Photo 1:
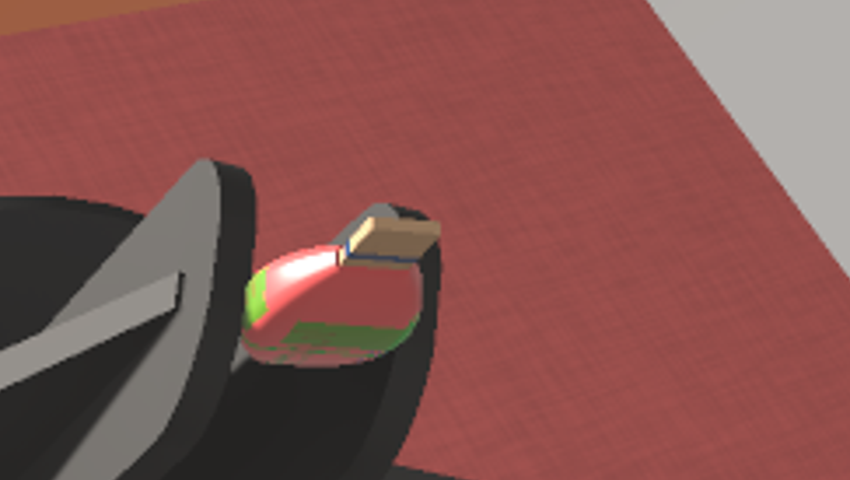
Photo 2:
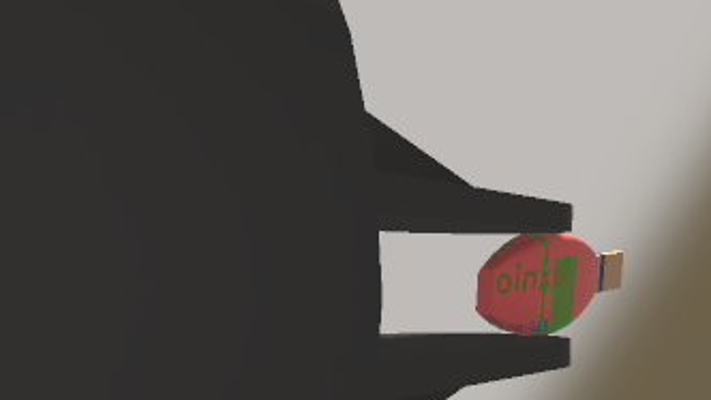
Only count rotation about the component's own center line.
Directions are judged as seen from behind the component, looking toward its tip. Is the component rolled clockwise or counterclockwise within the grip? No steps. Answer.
clockwise
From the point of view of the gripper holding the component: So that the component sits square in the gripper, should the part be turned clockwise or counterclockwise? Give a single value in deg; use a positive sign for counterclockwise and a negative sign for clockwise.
+7.4
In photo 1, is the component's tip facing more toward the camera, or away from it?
toward
